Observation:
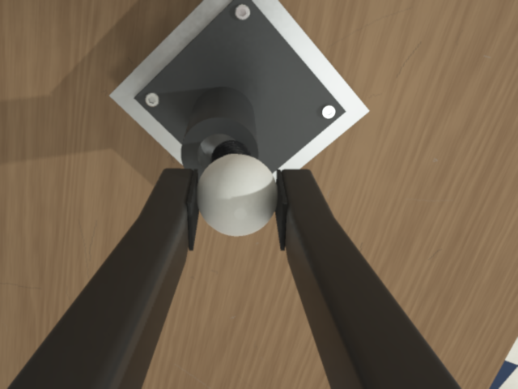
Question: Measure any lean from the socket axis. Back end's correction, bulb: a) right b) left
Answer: b
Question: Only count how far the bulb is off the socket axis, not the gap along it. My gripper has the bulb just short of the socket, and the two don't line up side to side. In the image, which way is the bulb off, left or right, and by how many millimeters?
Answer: Right, 3.9 mm
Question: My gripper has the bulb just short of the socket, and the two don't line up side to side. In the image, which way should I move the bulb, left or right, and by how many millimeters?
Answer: Left, 3.9 mm
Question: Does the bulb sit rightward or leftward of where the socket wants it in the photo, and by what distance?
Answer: Rightward, 3.9 mm
